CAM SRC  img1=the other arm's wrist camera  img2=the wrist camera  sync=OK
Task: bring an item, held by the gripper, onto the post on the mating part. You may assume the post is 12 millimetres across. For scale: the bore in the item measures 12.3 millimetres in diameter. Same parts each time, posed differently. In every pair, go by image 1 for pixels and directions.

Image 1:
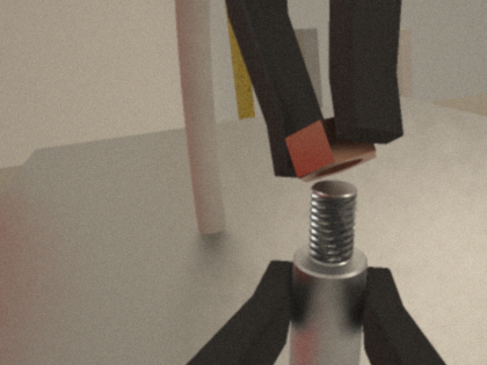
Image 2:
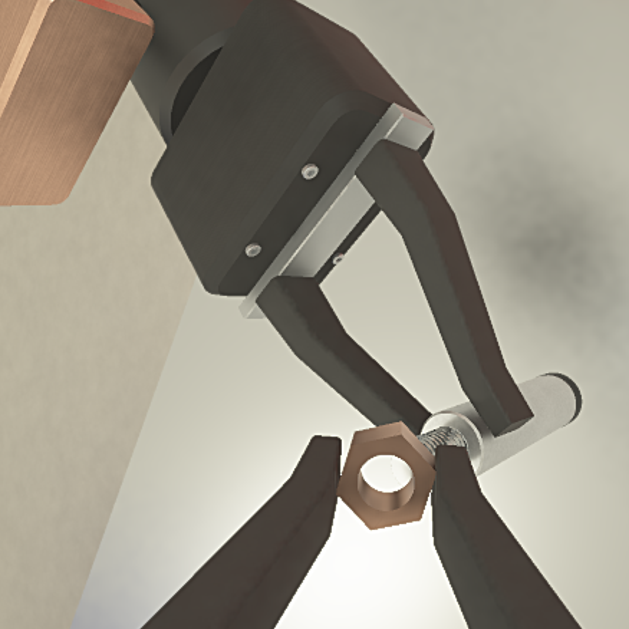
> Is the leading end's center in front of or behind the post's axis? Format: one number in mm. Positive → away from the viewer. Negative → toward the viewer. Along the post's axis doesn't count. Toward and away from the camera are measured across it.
-2.4
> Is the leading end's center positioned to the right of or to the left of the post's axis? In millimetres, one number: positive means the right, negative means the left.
0.8
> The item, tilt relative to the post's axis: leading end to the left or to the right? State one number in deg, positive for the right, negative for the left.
23
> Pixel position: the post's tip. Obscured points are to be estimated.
(334, 187)
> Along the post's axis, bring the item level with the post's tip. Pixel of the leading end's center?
(337, 190)
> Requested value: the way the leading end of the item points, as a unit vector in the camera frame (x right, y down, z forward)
[0.33, 0.92, -0.21]

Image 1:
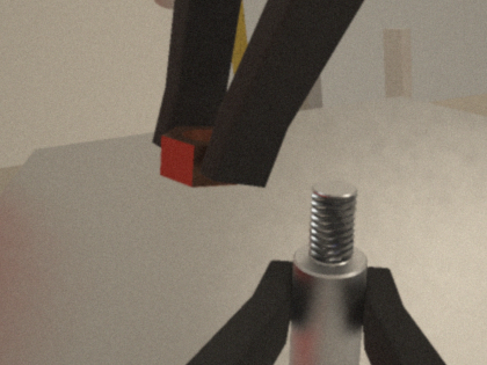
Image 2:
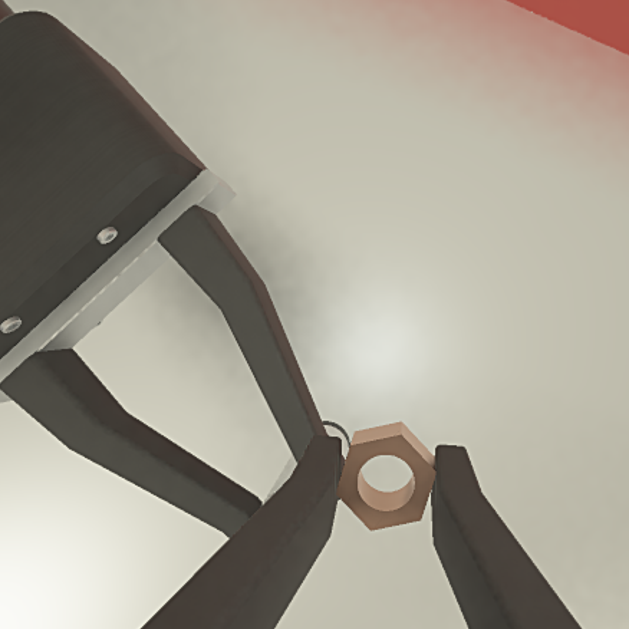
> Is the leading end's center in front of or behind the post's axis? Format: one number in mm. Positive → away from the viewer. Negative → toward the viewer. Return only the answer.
6.2
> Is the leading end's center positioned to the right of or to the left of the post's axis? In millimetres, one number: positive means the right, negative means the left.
-32.4
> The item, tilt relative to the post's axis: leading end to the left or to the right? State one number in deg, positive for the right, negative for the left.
-4
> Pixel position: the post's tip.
(334, 187)
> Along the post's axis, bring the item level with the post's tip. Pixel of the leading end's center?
(205, 177)
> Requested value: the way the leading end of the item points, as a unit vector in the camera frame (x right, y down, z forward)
[-0.11, 0.97, 0.21]

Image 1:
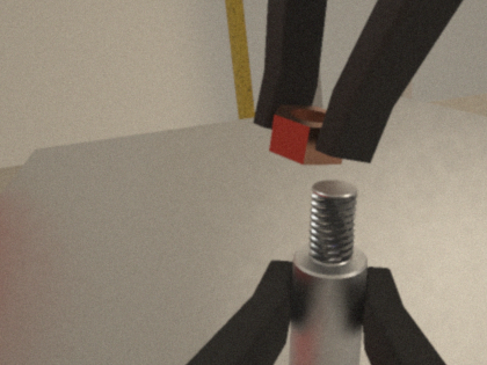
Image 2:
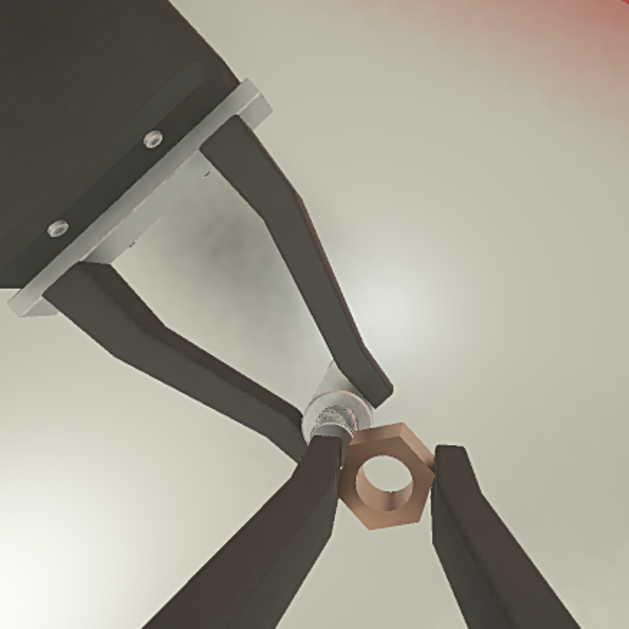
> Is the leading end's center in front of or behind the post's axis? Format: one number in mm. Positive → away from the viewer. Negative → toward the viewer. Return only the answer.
11.8
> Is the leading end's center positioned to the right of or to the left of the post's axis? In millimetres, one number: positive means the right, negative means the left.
-7.7
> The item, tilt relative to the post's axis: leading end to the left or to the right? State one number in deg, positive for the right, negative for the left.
-7
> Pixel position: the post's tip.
(334, 187)
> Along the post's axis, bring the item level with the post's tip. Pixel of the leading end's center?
(306, 170)
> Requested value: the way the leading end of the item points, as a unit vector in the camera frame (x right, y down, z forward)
[-0.17, 0.94, 0.28]

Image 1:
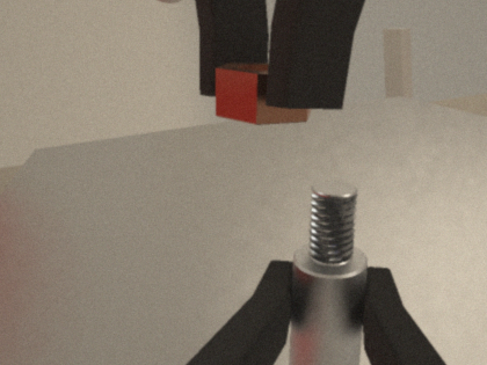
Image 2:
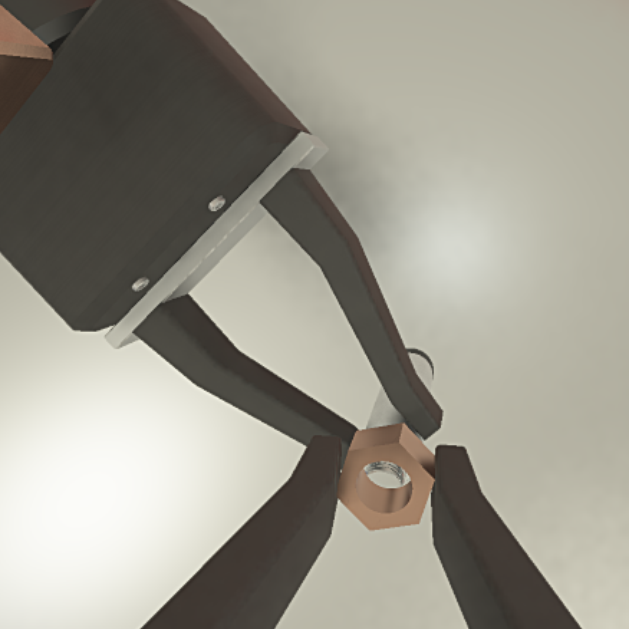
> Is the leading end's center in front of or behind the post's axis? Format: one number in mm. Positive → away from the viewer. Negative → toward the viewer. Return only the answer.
-8.9
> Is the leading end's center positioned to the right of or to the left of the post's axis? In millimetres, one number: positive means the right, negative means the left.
-16.8
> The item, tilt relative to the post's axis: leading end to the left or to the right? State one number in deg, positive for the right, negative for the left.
0
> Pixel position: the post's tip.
(334, 187)
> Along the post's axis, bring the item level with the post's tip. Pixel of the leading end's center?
(263, 198)
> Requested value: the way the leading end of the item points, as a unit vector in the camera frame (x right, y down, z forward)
[-0.05, 0.97, 0.23]

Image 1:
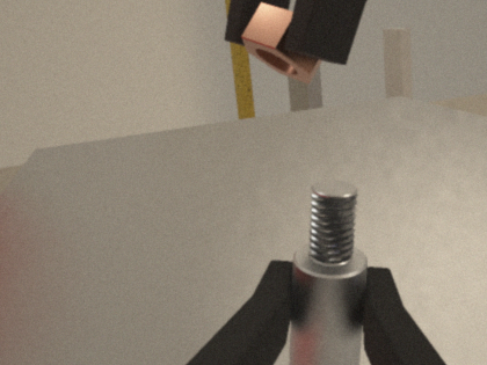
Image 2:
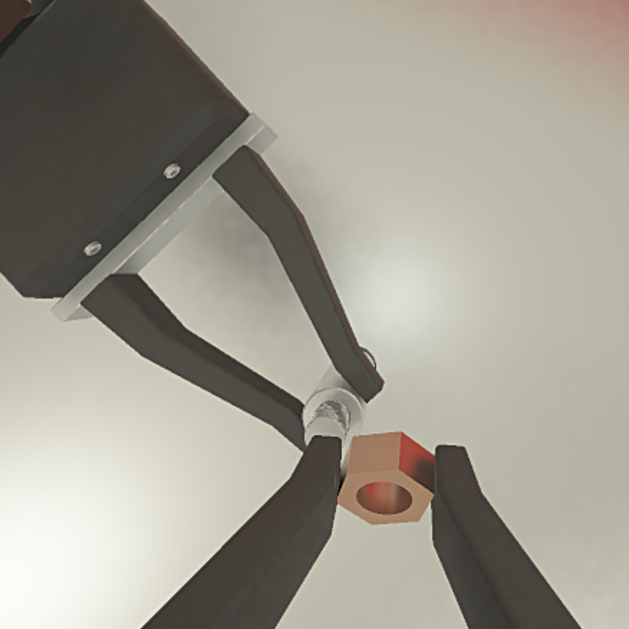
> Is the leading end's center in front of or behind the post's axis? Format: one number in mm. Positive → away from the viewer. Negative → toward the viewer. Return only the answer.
10.5
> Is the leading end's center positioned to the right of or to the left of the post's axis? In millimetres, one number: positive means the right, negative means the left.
-16.0
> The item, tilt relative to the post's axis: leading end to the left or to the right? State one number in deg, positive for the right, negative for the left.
-26
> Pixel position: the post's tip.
(334, 187)
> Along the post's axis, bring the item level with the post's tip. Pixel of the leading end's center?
(273, 171)
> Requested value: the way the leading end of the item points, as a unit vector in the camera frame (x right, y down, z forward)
[-0.47, 0.87, -0.15]
